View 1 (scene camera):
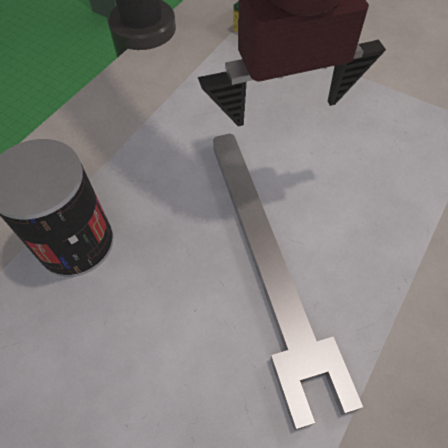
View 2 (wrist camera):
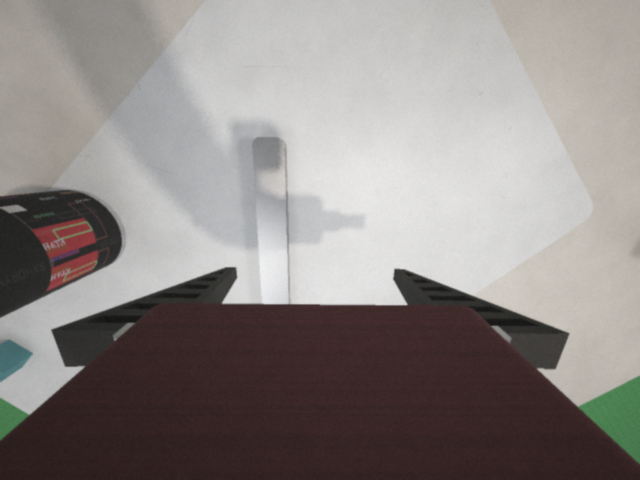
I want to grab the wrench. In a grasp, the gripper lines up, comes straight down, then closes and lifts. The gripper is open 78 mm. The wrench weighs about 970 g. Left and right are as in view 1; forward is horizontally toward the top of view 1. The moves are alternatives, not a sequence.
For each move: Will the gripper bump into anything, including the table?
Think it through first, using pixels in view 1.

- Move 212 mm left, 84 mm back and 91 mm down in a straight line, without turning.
Path of the gripper's tip: (286, 113) to (57, 251)
Height above the table: 105 mm to 14 mm
After 114 mm, a finger hits the can at (80, 165).
Answer: Yes

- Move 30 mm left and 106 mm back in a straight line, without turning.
Path of the gripper's tip: (286, 113) to (256, 219)
Height above the table: 105 mm to 105 mm
Nothing is in the way.
Answer: No

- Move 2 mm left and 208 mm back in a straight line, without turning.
Path of the gripper's tip: (286, 113) to (307, 361)
Height above the table: 105 mm to 105 mm
Nothing is in the way.
Answer: No
